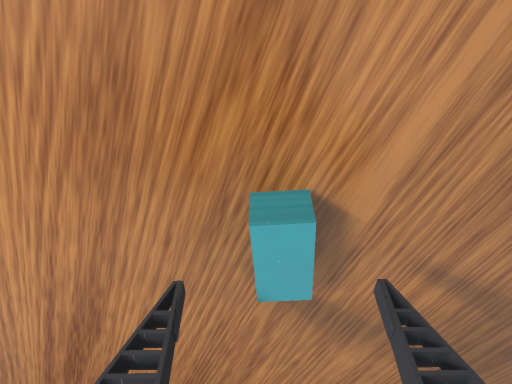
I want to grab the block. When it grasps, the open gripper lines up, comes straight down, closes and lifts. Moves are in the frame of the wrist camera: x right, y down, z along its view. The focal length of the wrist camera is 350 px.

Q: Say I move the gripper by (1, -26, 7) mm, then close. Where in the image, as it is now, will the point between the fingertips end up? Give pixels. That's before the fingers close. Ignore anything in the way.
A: (281, 219)

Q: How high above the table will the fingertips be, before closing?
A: 6 mm

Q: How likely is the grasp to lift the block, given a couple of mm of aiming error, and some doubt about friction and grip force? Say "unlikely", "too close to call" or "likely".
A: likely

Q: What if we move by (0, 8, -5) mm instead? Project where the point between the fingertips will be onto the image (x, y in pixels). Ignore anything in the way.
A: (280, 311)

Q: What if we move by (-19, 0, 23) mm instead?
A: (234, 272)

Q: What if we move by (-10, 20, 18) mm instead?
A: (255, 319)
